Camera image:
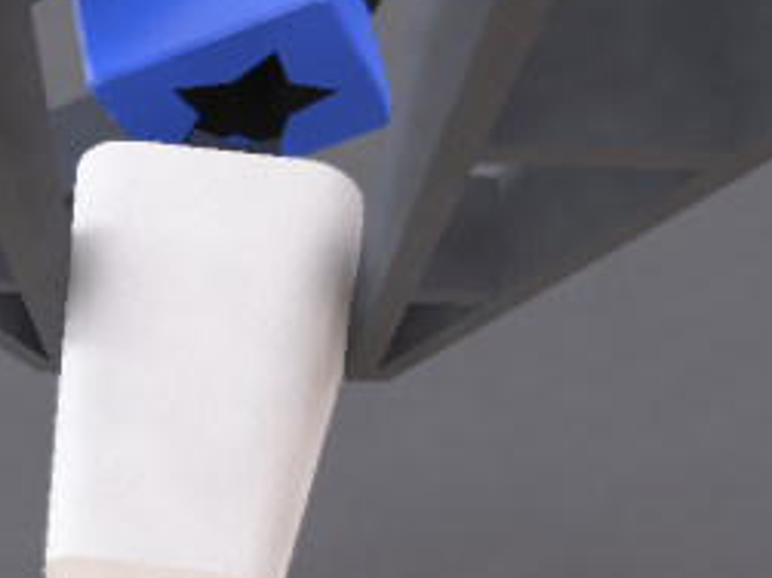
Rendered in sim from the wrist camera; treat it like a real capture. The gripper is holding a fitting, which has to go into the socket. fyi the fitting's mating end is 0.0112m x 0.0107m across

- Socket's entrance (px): (249, 106)
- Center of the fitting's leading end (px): (237, 172)
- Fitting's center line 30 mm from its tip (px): (178, 498)
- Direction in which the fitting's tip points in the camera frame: [0.14, -0.86, 0.50]
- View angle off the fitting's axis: 49°
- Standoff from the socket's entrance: 5.7 mm
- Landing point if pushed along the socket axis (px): (224, 111)
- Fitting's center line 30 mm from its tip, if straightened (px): (313, 525)
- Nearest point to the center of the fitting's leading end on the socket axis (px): (262, 168)
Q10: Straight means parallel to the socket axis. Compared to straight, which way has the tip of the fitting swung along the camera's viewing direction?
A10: Away from the camera
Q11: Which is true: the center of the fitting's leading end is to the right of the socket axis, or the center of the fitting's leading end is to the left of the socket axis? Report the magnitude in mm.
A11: Left, 2.0 mm
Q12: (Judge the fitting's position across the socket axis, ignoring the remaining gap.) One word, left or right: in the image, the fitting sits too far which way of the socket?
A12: left
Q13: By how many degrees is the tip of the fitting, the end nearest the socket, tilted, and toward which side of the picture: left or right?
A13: 17° to the right
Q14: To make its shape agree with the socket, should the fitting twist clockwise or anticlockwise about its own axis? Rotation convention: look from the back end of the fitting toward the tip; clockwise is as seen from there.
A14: Anticlockwise
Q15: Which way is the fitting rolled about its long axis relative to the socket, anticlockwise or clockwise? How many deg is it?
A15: Clockwise, 21°
